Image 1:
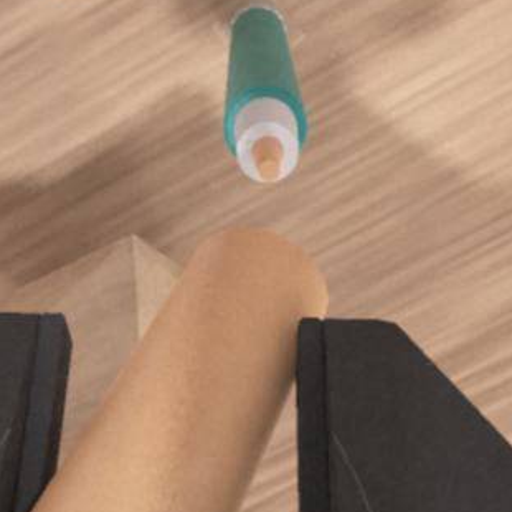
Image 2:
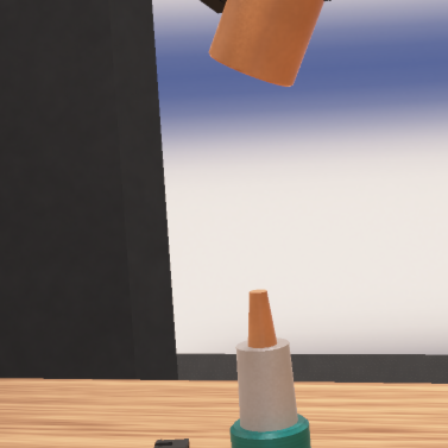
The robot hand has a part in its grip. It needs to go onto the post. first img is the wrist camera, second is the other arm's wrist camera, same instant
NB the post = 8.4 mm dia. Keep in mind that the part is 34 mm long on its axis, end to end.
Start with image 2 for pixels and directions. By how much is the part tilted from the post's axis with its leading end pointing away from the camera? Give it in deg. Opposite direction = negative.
7
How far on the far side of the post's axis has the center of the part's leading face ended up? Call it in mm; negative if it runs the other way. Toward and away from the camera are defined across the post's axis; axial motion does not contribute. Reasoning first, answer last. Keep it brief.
Image 2: leading end at (250, 70), post at (258, 291)
Image 1: leading end at (260, 283), post at (269, 170)
Let g be the gap along the axis, d the offset away from image 2's camera, and s the offset to the right in image 2
s ≈ 1.5 mm
In image 2 it looks 29.6 mm out along the axis: 0.98 g + 0.2 d = 29.6
In image 1 it looks -1.5 mm across the axis (right is positive): 0.75 d - 0.66 s = -1.5
Solving: g = 30.3 mm, d = -0.7 mm
Answer: -0.7
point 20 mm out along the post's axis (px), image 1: (274, 232)
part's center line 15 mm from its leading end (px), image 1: (194, 409)
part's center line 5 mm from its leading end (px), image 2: (263, 34)
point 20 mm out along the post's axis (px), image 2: (246, 148)
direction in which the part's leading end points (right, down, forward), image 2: [-0.36, 0.89, 0.27]
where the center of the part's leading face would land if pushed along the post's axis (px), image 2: (268, 291)
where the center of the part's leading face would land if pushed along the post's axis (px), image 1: (256, 177)
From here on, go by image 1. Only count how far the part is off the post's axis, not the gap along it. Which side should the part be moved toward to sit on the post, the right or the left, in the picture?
right
